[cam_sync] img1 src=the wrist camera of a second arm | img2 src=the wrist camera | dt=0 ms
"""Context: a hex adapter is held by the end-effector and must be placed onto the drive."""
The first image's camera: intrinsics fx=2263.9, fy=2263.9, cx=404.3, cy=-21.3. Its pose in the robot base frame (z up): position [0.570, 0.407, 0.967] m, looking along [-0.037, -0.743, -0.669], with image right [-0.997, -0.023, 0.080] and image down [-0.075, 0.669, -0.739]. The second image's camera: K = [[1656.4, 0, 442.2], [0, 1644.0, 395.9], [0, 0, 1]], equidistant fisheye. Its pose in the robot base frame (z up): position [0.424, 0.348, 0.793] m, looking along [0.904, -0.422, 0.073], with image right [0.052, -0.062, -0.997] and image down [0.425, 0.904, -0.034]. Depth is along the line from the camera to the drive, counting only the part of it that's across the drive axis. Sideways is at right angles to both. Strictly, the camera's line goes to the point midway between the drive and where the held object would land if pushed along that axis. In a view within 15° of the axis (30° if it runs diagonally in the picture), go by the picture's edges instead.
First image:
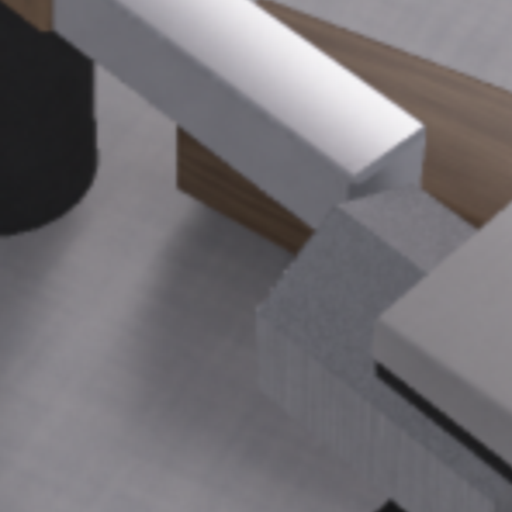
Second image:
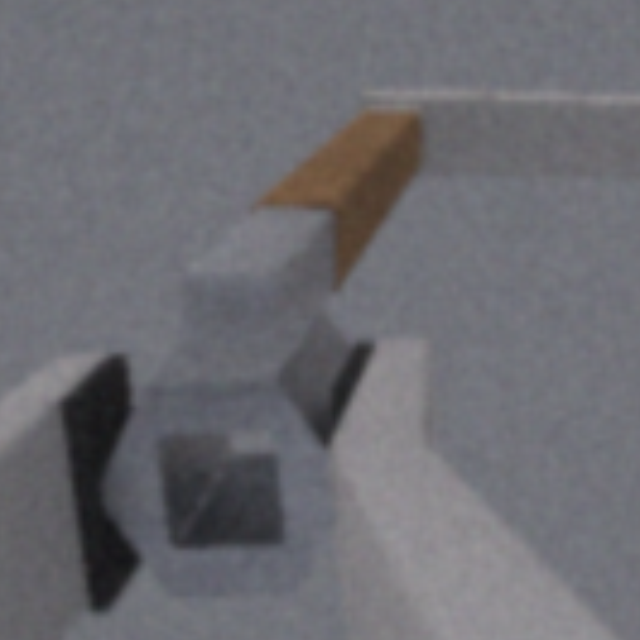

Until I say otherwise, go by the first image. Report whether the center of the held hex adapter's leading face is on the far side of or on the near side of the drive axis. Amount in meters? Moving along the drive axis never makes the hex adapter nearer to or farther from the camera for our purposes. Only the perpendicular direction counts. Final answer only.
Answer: 0.0005 m to the near side
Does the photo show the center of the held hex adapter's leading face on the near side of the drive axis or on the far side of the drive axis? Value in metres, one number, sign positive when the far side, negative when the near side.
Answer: -0.0005
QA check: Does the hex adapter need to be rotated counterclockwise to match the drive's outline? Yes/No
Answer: No
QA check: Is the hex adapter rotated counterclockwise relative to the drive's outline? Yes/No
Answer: Yes
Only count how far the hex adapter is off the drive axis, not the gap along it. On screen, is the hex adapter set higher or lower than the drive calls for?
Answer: lower
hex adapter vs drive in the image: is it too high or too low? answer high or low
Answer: low
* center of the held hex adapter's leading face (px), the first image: (333, 283)
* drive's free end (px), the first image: (389, 192)
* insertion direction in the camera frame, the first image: [-0.73, -0.50, 0.46]
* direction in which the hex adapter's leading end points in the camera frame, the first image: [-0.73, -0.50, 0.46]
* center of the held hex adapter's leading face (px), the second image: (276, 403)
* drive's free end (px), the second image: (230, 322)
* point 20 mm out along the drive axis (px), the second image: (182, 377)
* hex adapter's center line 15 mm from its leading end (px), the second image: (246, 451)
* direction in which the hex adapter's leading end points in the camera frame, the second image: [0.08, -0.28, 0.96]
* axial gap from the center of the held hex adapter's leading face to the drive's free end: 0.0012 m
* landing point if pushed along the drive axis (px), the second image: (278, 400)
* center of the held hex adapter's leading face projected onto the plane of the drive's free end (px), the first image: (323, 275)
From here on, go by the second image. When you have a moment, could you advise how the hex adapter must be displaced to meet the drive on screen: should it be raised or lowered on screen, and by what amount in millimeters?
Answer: Raised, 7.7 mm
